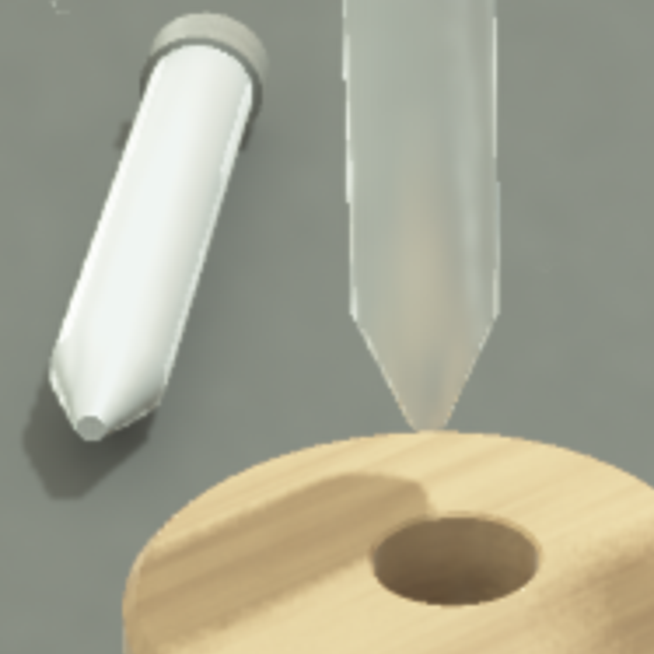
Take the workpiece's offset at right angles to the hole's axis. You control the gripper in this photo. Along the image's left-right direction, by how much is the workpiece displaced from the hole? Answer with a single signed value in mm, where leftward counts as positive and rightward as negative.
+2.7 mm
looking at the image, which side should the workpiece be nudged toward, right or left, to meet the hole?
right
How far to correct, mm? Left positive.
-2.7 mm
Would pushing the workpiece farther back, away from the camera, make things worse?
Yes
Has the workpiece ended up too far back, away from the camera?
Yes
